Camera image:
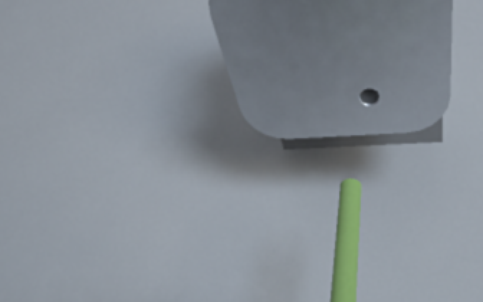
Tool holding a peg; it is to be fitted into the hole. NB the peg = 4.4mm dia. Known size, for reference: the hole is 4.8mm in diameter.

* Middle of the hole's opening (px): (369,97)

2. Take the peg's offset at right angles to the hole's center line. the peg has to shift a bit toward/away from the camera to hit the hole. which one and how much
away, 1.0 mm

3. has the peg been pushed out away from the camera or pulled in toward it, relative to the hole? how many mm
pulled in toward the camera, 1.0 mm
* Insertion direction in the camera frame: [0.09, -0.68, 0.73]
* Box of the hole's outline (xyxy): [359, 89, 379, 104]

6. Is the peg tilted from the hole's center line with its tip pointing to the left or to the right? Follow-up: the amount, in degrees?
0 deg
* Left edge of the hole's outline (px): (359,96)
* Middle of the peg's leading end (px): (351,184)
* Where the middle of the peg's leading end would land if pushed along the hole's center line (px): (357,93)
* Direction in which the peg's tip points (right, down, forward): [0.09, -0.70, 0.71]
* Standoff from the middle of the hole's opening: 31.0 mm

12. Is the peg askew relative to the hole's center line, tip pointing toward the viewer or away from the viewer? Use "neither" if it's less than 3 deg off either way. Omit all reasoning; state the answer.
neither
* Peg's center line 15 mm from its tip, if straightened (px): (346,243)

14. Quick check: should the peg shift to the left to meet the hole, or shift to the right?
It should shift to the right.

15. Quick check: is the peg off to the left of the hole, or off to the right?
It's off to the left.
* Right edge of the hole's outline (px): (379,97)
